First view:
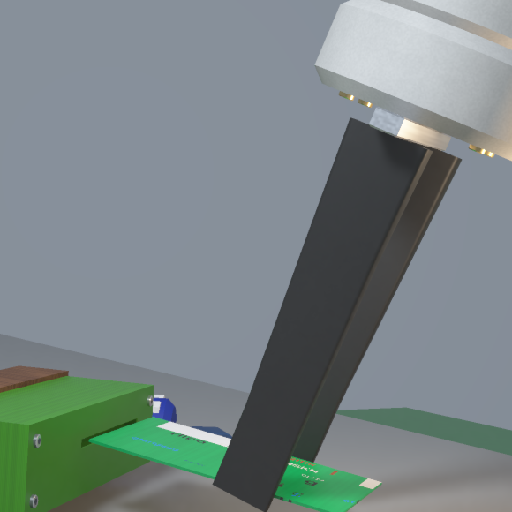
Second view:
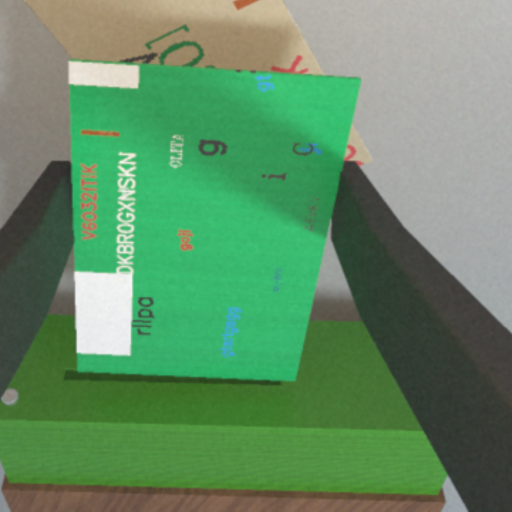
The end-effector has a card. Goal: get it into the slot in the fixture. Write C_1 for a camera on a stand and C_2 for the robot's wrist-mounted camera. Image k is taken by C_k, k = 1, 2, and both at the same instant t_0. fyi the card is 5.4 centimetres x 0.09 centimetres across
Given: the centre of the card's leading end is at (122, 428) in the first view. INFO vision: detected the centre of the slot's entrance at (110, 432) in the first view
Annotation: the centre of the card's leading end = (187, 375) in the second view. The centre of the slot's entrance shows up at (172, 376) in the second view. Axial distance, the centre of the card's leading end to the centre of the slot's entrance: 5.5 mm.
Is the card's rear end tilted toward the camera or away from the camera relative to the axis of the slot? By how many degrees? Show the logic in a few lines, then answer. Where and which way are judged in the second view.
If it were straight, the card would be seen about 29° from end-on
It's seen about 37° from end-on
Its rear end leans 37 - 29 = 8° away from the camera, so its leading end points toward the camera
Final answer: 8 deg away
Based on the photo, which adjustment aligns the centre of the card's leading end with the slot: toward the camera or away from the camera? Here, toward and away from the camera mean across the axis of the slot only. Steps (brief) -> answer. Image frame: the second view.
The second view: leading end at (187, 375), slot at (172, 376)
The first view: leading end at (122, 428), slot at (110, 432)
Let g be the gap along the axis, d the offset away from the second view's camera, and s the offset to the right in the second view
s ≈ 3.7 mm
In the second view it looks 0.0 mm out along the axis: 0.48 g + 0.88 d - 0.02 s = 0.0
In the first view it looks 3.7 mm out along the axis: 0.94 g + 0.09 d - 0.32 s = 3.7
Solving: g = 5.5 mm, d = -2.9 mm
Final answer: away
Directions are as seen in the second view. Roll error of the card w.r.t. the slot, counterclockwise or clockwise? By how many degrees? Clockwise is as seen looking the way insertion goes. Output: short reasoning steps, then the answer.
Across its leading end, its midline runs from (83, 370) to (289, 379)
Matched to the slot, that would run from (84, 368) to (289, 382)
So it's rolled about 1° counterclockwise
Final answer: 1 deg counterclockwise
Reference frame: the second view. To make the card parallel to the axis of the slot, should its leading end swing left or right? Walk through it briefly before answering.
Leading end at (187, 375)
50 mm back along its center line: (202, 219)
If it were straight, that would be at (183, 245)
The difference has a component of 20.3 px right
At about 4.84 px/mm, that's 20.3 / 4.84 = 4.2 mm
Its rear end leans asin(4.2 / 50) = 5° that way, so its leading end points left
Final answer: right
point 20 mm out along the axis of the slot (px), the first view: (165, 439)
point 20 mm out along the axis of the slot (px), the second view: (170, 332)
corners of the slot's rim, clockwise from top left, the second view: (65, 369), (280, 374), (281, 384), (63, 378)
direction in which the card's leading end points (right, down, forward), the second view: [-0.07, 0.87, 0.49]
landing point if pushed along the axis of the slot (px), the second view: (187, 386)
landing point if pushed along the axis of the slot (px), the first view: (107, 426)
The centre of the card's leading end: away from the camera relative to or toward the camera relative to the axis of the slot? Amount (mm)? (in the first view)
4.4 mm toward
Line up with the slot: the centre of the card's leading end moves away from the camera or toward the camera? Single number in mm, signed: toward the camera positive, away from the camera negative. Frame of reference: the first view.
-4.4
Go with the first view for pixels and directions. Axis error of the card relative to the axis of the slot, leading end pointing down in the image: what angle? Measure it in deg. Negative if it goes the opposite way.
-9
